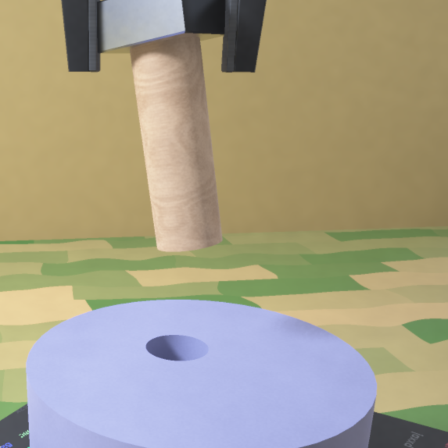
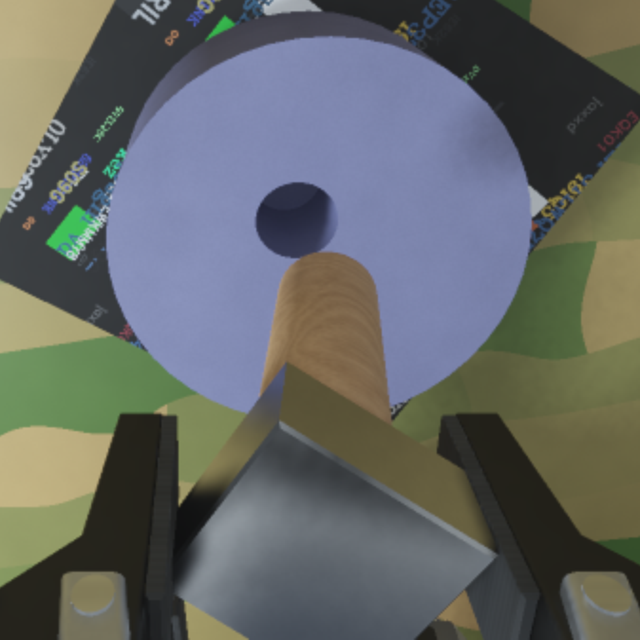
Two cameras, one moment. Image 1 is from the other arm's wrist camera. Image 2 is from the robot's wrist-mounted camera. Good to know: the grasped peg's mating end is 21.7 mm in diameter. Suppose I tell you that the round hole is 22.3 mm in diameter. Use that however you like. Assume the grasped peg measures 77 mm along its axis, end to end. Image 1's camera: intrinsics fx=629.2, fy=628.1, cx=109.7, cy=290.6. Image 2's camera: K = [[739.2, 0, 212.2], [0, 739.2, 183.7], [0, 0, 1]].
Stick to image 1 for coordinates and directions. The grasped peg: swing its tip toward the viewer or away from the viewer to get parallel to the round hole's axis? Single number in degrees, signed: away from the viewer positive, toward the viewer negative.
3
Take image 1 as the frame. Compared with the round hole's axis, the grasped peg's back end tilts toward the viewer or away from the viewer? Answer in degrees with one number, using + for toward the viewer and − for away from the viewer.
-3
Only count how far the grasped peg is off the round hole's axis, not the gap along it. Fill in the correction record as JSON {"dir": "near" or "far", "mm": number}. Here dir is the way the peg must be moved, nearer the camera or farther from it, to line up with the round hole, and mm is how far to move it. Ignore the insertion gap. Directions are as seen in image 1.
{"dir": "far", "mm": 1.1}
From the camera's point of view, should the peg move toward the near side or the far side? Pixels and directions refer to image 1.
Toward the far side.
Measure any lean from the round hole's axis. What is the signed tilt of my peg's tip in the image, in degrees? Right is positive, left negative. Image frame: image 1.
9°
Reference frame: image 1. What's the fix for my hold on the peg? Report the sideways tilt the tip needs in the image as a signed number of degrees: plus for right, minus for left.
-9°
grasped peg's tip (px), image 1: (189, 243)
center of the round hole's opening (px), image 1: (177, 347)
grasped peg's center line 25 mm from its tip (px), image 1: (180, 168)
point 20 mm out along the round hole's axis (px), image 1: (179, 294)
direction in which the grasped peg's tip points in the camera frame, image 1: [0.15, 0.95, 0.26]
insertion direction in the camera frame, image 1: [0.00, 0.94, 0.33]
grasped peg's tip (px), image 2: (327, 297)
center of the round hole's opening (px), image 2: (296, 220)
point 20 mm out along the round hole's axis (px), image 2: (305, 254)
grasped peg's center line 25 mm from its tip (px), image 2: (325, 354)
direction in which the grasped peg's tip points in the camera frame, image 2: [0.16, -0.29, 0.94]
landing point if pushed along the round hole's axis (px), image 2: (306, 225)
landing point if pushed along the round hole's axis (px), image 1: (184, 349)
